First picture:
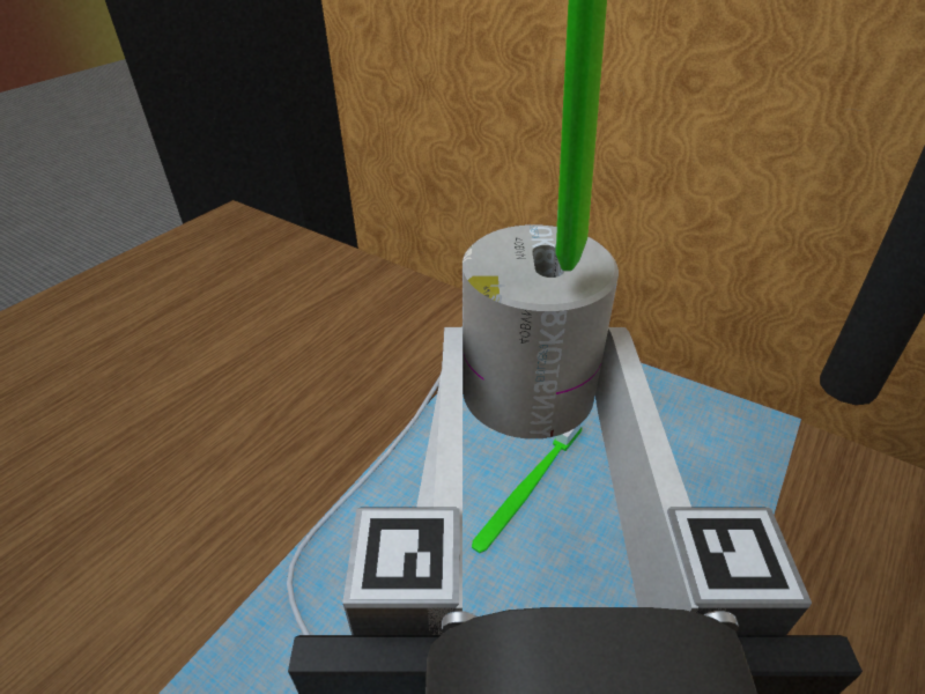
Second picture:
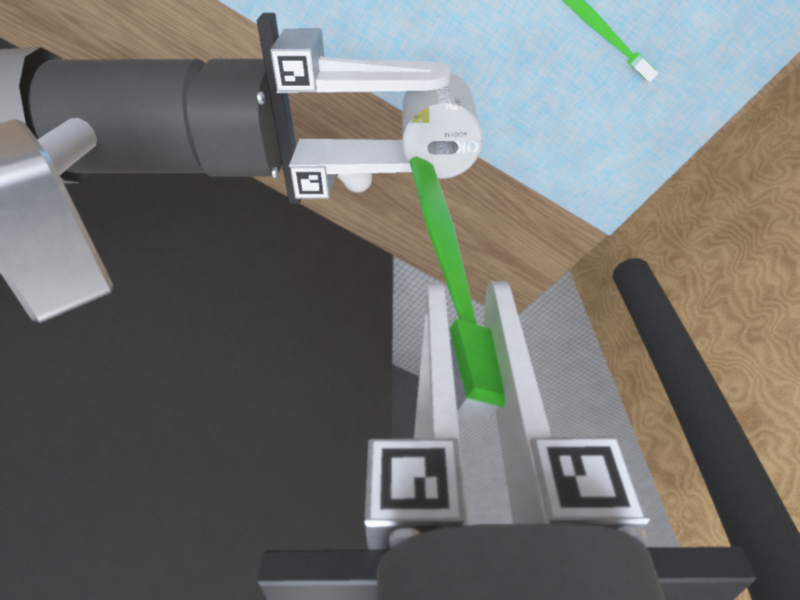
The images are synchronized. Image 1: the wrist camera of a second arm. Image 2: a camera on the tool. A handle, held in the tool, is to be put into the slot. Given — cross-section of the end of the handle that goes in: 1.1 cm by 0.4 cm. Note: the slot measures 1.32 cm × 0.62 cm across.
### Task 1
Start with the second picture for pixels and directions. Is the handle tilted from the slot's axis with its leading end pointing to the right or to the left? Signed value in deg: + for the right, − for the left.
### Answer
-6

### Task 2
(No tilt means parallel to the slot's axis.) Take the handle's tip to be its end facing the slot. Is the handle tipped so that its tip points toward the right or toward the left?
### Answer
Its tip points toward the left.
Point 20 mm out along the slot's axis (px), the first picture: [557, 172]
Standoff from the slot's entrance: 5.2 mm
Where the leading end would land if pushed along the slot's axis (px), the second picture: [420, 154]
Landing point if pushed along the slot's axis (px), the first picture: [567, 285]
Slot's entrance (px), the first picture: [547, 260]

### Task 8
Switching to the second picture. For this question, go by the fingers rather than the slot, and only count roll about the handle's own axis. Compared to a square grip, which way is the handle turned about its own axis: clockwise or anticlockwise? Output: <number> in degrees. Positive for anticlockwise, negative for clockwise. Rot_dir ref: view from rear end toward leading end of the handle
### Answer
-26

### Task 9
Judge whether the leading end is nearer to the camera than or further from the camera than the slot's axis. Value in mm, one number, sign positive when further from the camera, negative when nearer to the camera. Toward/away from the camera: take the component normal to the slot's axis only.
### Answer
1.9

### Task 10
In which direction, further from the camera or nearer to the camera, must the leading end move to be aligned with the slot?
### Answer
Nearer

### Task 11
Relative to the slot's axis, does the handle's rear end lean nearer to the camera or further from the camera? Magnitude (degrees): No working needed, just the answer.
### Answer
Nearer, 2°

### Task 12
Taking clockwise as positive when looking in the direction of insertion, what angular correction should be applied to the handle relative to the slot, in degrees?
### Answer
-26°

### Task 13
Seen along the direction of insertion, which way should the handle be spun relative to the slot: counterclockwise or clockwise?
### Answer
It should be spun counterclockwise.
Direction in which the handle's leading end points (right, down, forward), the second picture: [-0.10, -0.63, 0.77]
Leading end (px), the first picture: [570, 264]

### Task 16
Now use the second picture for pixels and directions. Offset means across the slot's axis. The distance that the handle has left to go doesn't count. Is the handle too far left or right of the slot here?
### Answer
left

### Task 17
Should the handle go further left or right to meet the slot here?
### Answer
right
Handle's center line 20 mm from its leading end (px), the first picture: [577, 164]
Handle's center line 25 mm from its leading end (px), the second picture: [428, 189]
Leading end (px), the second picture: [420, 160]
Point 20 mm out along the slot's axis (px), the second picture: [446, 171]
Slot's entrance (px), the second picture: [442, 147]
